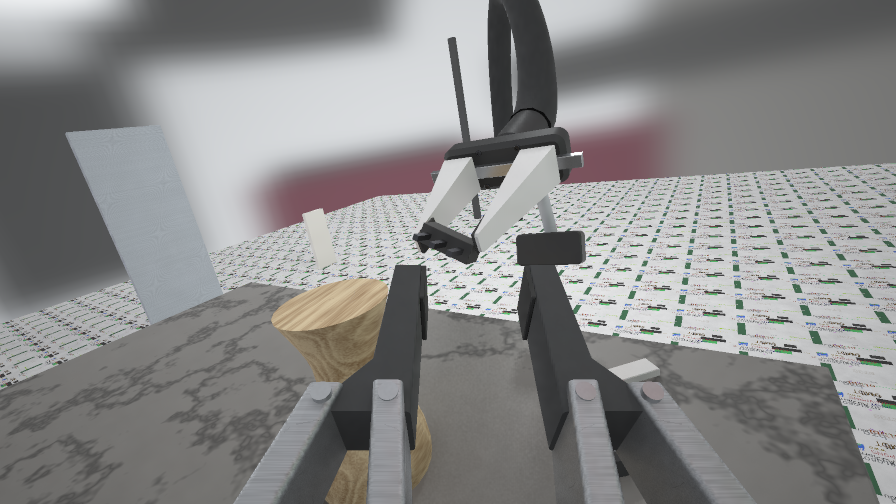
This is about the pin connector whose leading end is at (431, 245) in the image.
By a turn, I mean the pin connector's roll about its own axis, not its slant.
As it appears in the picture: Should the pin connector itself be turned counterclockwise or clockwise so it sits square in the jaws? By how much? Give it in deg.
25° counterclockwise
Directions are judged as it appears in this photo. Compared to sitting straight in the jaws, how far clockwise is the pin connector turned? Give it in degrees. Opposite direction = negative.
25
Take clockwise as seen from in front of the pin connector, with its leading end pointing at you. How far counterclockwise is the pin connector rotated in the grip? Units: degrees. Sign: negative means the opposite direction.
-25
